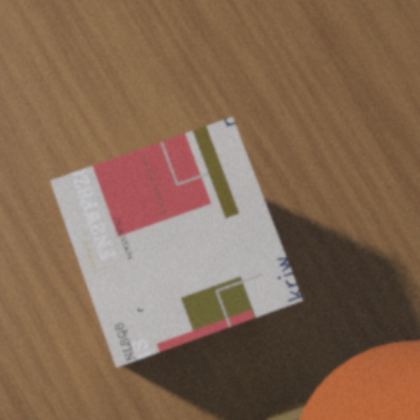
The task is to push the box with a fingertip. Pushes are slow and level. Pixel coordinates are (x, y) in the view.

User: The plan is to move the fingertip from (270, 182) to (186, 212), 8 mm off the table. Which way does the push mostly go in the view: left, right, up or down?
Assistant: left

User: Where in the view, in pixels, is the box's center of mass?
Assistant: (170, 255)

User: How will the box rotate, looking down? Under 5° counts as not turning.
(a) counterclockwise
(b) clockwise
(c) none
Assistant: a
